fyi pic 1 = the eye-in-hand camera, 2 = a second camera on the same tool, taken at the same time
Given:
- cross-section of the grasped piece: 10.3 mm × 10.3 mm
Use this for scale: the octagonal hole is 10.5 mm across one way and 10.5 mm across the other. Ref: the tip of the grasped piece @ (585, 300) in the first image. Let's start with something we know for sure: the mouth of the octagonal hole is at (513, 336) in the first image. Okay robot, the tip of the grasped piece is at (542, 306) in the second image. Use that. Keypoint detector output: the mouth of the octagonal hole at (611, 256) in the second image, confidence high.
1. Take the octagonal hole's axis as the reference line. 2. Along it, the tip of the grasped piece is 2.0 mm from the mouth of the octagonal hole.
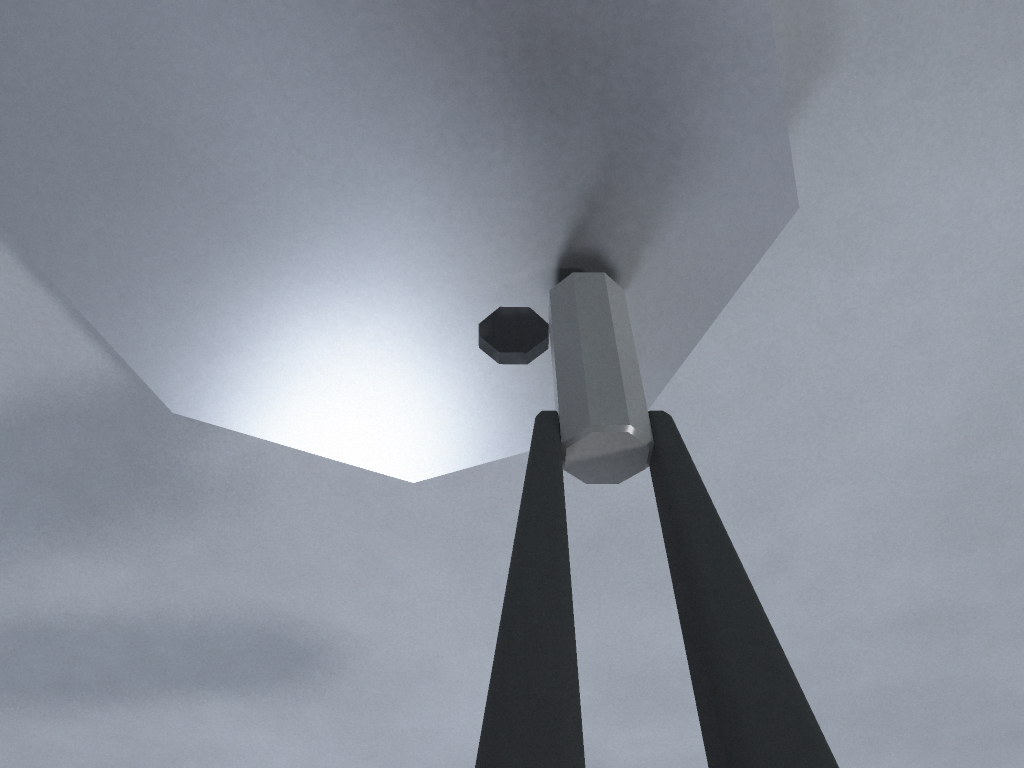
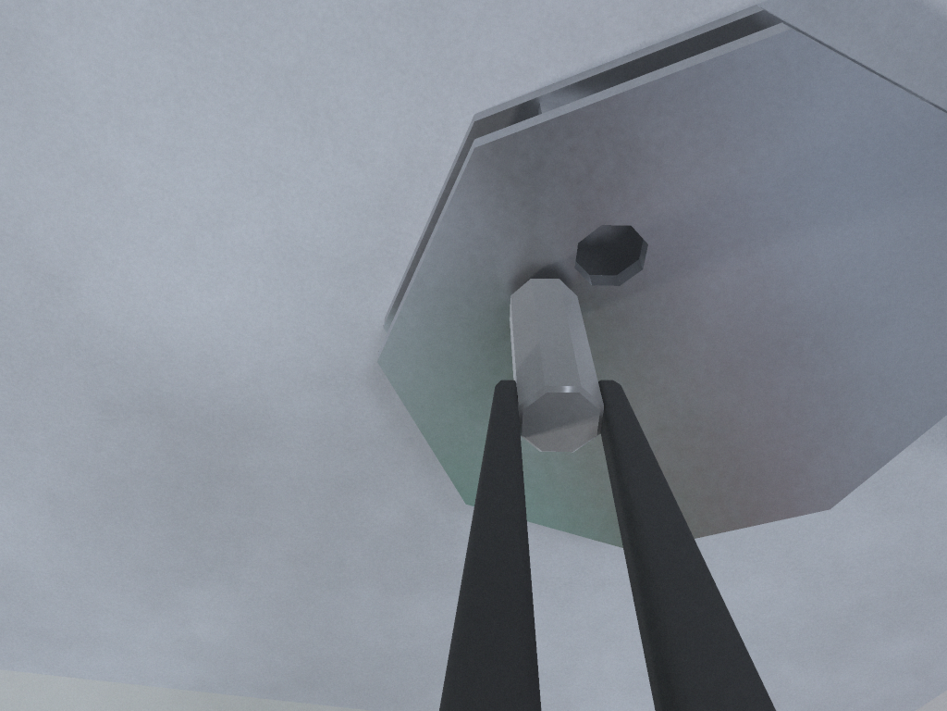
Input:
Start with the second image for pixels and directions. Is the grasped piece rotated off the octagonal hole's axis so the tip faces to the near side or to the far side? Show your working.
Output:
If it were straight, the grasped piece would be seen about 36° from end-on
It's seen about 30° from end-on
Its back end leans 36 - 30 = 6° to the near side, so its tip points to the far side
=> far side
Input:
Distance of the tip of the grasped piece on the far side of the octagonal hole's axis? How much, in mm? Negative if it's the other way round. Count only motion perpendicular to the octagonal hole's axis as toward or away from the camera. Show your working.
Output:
The second image: tip at (542, 306), octagonal hole at (611, 256)
The first image: tip at (585, 300), octagonal hole at (513, 336)
Let g be the gap along the axis, d the offset away from the second image's camera, and s the offset to the right in the second image
s ≈ -11.7 mm
In the second image it looks 4.1 mm out along the axis: 0.54 g + 0.84 d + 0.09 s = 4.1
In the first image it looks -5.1 mm out along the axis: 0.58 g - 0.78 d + 0.22 s = -5.1
Solving: g = 2.1 mm, d = 4.8 mm
=> 4.8
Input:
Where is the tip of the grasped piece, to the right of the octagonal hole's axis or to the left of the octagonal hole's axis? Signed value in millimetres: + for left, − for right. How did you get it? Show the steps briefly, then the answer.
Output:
Tip at (542, 306), octagonal hole at (611, 256)
Gap along the axis ≈ 2.0 mm
Pushed straight in, it lands at (541, 298)
Its miss has a component of 76.6 px left
Scale that way ≈ 6.54 px/mm
Offset = 76.6 / 6.54 = 11.7 mm
=> 11.7
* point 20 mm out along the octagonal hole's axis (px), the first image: (514, 428)
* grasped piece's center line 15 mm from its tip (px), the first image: (595, 374)
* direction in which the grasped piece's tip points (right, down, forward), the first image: [-0.01, -0.71, 0.71]
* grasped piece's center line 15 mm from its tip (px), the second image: (550, 360)
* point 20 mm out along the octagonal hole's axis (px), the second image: (635, 337)
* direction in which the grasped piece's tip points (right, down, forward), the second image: [0.01, -0.55, 0.83]
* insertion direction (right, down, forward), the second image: [0.00, -0.63, 0.77]
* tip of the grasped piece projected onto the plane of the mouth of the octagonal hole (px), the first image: (584, 292)
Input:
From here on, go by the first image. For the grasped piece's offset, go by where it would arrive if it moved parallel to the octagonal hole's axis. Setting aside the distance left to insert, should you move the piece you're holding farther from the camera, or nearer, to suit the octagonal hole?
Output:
Farther
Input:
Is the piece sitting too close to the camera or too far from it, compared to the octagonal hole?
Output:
Too close
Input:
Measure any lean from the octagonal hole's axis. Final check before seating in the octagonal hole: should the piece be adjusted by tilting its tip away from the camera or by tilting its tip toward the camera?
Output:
It should be adjusted by tilting its tip 6° away from the camera.
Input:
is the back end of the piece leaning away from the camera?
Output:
yes
